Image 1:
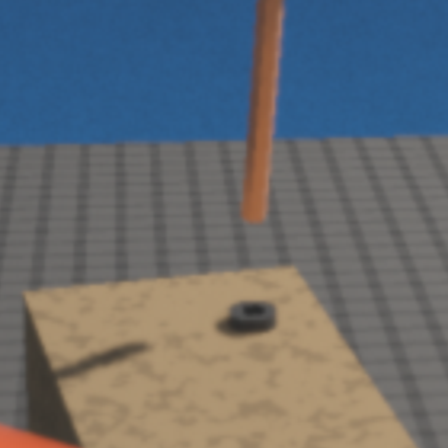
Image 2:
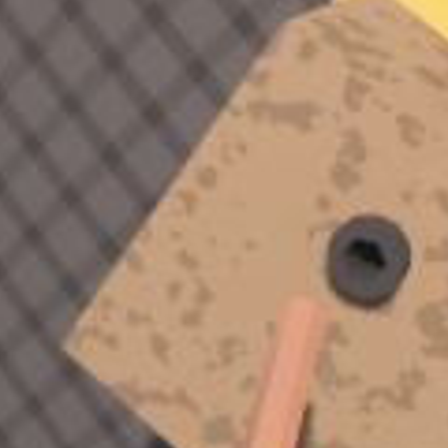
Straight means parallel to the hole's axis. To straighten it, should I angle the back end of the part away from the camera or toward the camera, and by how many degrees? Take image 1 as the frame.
Away from the camera, 18 degrees
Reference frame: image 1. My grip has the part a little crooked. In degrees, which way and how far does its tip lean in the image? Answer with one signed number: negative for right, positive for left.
3°
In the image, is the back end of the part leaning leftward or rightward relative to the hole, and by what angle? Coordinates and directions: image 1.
Rightward, 3°
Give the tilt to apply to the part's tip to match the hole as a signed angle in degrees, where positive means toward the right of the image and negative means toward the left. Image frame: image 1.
+3°
